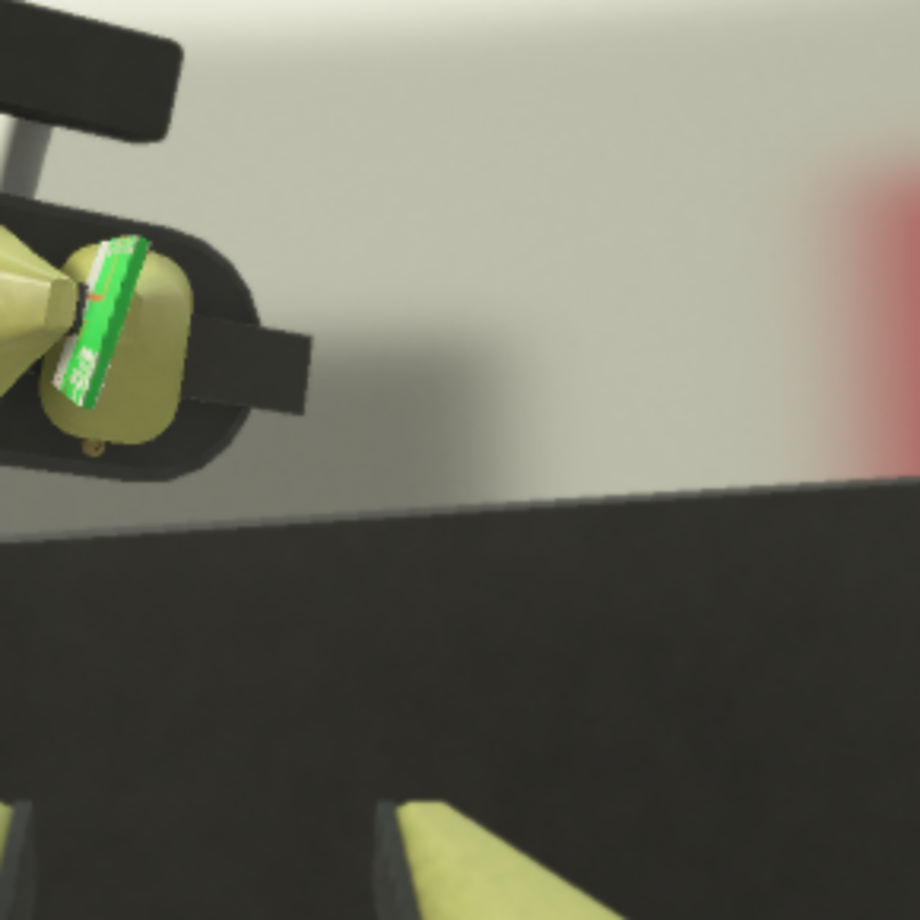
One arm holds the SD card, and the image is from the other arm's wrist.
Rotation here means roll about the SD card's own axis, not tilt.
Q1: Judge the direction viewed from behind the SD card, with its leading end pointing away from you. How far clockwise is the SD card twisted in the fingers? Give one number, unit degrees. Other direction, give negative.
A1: -8

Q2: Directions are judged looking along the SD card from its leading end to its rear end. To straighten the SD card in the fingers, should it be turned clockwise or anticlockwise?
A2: Anticlockwise

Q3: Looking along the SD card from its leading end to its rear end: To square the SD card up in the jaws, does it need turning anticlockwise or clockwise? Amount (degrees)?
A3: Anticlockwise, 8°

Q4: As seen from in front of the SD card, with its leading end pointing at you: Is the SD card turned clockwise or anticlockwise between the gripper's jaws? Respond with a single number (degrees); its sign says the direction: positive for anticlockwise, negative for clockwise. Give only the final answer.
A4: -8
